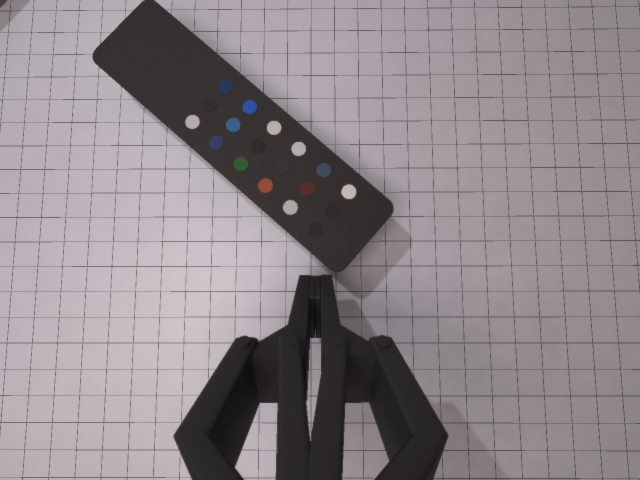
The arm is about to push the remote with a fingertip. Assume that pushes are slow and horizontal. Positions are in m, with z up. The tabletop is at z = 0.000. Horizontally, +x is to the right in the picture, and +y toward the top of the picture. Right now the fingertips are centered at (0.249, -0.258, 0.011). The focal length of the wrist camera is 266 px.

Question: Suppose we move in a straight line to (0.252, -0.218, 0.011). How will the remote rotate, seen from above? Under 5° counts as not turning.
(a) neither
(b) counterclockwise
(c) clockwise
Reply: b

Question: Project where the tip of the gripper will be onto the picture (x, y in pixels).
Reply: (321, 214)

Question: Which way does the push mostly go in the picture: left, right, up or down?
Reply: up

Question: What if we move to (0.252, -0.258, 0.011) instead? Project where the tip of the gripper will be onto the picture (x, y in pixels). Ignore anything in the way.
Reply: (320, 294)

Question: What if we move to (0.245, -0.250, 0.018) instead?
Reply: (306, 278)
